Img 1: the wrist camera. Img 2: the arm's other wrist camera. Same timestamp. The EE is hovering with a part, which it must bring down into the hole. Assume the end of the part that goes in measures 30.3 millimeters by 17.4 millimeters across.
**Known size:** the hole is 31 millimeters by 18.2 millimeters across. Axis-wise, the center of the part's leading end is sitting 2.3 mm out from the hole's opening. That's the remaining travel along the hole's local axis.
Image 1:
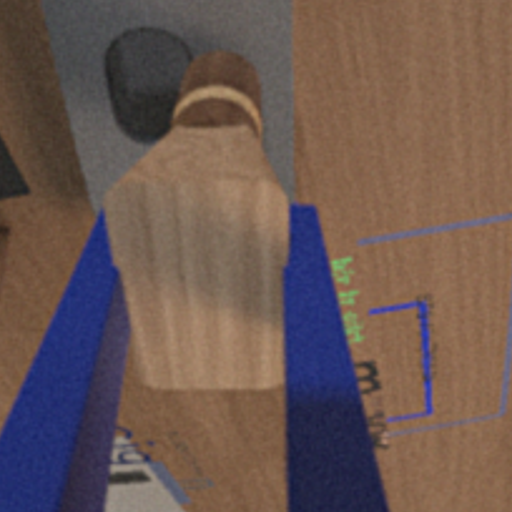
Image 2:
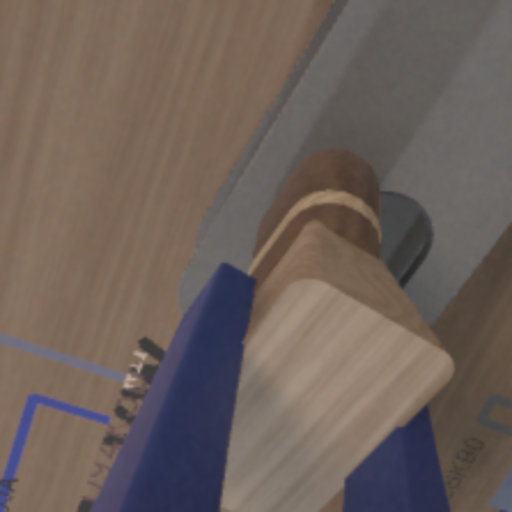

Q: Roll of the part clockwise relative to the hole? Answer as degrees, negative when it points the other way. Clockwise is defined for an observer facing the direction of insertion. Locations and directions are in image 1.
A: 1

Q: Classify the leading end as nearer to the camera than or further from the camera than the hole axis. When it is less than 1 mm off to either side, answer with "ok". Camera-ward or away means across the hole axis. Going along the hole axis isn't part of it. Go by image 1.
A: Further

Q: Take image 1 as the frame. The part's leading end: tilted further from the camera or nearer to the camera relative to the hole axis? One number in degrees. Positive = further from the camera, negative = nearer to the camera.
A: 8

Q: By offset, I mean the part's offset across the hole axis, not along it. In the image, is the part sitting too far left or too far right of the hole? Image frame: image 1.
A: Right

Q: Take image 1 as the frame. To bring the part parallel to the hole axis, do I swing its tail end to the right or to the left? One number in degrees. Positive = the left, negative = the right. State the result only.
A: -3
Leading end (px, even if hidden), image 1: [223, 108]
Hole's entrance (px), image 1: [152, 90]
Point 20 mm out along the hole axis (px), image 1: [144, 146]
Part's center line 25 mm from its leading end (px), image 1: [216, 169]
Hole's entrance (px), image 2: [369, 260]
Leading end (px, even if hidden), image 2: [318, 209]
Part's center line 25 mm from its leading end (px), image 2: [311, 276]
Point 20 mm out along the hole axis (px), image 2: [374, 302]
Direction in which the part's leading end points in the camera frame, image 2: [-0.02, -0.60, 0.80]
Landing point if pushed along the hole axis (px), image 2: [318, 205]
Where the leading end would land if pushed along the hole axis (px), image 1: [223, 102]
